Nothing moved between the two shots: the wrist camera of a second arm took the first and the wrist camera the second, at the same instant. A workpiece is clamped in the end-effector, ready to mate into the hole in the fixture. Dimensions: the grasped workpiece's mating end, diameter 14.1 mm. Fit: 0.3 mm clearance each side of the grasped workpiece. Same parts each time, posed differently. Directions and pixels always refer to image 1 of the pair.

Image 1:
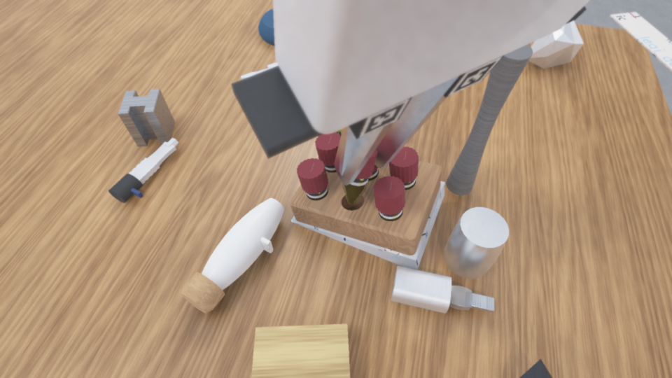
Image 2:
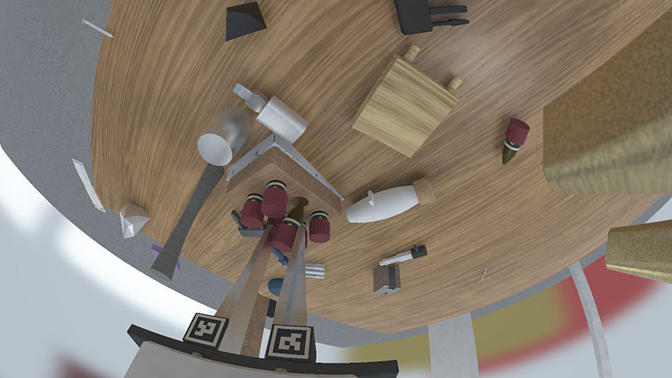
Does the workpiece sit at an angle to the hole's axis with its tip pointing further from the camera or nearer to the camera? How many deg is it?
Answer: Nearer, 8°
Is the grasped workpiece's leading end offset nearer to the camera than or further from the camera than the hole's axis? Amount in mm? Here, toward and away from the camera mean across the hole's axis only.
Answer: Nearer, 3.4 mm
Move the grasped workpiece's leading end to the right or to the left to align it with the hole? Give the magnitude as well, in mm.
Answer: Right, 1.3 mm
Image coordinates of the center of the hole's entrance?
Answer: (352, 201)
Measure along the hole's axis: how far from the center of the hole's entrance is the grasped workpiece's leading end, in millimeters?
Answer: 3.0 mm

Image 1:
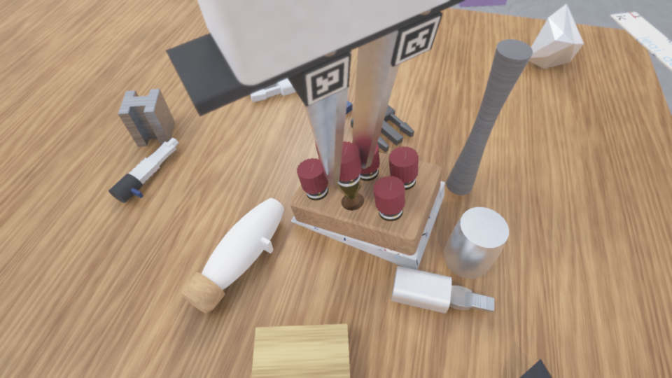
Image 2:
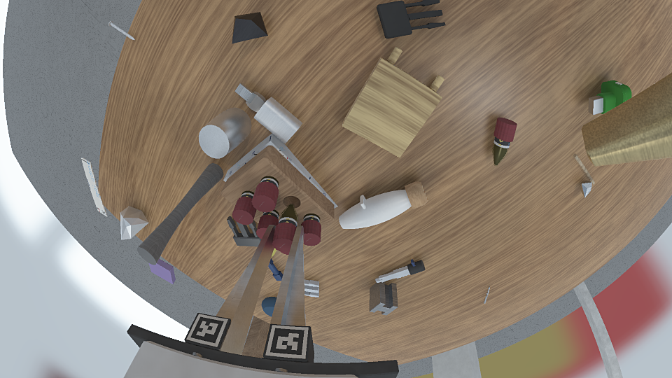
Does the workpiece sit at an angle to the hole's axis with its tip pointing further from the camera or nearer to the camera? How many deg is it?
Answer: 0°
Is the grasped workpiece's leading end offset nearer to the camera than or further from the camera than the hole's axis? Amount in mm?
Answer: 0.0 mm
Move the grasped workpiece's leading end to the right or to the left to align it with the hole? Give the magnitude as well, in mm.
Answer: 0.0 mm
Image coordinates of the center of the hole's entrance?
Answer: (352, 201)
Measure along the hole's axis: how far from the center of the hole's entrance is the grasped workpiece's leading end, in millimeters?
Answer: 3.2 mm
